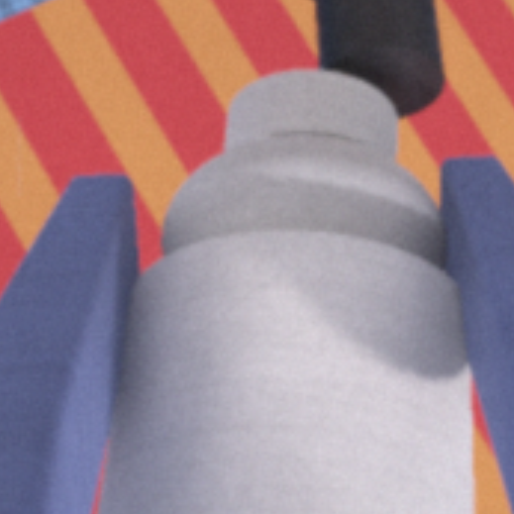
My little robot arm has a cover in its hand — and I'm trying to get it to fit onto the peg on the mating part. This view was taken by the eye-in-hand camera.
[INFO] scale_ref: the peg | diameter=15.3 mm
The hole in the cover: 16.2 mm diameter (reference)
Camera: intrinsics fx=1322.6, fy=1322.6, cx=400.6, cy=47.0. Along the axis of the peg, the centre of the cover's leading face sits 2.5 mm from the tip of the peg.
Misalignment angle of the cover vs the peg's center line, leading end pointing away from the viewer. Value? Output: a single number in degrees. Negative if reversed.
0

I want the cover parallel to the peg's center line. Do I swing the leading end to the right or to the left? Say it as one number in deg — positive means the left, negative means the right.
6

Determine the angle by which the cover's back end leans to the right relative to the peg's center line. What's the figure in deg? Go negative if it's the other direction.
-6

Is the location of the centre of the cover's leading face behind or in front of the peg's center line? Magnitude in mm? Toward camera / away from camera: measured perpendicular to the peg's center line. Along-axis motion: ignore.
Behind, 2 mm

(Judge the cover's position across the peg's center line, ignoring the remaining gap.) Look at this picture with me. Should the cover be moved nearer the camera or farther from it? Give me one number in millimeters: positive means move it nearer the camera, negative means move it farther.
+2 mm

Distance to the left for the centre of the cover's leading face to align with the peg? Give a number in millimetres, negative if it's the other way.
-9

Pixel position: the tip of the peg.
(382, 85)

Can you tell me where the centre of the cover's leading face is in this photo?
(313, 119)

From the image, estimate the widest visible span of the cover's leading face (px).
169 px

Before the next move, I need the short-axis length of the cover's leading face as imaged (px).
97 px

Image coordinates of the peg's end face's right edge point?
(445, 80)

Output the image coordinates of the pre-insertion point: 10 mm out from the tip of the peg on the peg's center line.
(389, 154)

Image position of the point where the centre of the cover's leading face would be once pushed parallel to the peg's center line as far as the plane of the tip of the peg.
(312, 102)

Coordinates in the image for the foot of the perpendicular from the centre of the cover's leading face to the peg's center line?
(384, 102)
